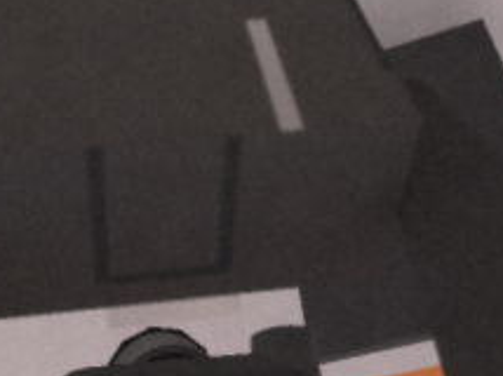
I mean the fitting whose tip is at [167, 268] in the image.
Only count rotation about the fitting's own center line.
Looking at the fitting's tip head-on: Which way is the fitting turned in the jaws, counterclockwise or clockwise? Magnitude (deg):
6.7° clockwise
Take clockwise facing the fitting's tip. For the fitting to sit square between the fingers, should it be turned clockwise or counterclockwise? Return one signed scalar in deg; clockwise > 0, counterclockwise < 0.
-6.7
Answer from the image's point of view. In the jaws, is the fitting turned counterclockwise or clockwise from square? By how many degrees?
6.7° counterclockwise
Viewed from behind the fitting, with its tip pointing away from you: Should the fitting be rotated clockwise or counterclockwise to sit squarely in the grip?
Clockwise
